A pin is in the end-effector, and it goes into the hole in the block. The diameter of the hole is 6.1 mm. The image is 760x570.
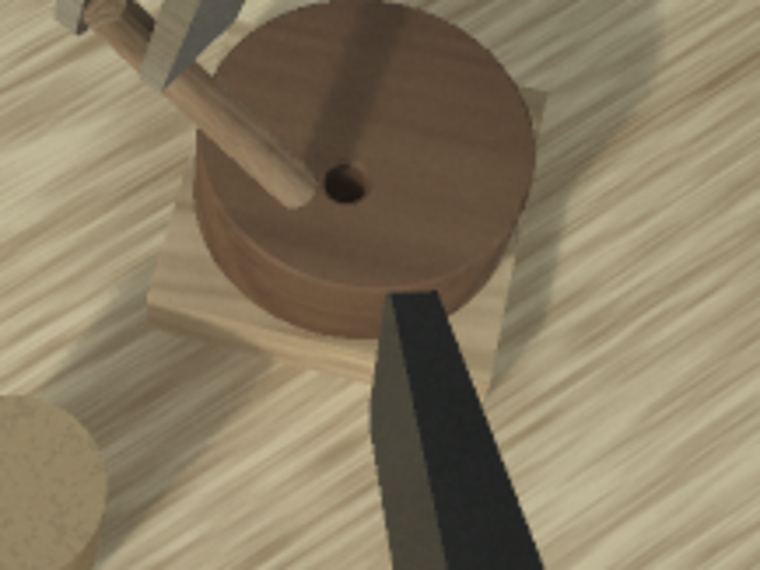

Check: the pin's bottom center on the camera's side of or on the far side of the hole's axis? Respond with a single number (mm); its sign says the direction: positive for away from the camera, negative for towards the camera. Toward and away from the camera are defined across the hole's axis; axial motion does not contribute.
-4.9
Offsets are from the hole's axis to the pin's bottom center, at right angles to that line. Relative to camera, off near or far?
Near
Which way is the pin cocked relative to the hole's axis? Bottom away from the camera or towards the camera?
Away
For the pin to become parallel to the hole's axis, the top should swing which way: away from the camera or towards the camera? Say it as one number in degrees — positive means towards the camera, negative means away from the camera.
-8
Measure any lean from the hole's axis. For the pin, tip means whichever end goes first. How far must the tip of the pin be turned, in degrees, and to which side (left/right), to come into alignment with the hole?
28 degrees, left
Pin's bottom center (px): (296, 188)
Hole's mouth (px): (345, 181)
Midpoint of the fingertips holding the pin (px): (142, 29)
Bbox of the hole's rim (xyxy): [324, 162, 367, 200]
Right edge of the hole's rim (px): (367, 185)
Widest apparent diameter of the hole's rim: 44 px
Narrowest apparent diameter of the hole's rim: 38 px
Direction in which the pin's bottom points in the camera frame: [0.51, 0.39, 0.77]
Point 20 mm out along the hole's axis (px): (362, 108)
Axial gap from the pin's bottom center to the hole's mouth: 4.3 mm
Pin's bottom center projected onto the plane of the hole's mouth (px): (293, 202)
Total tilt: 29°
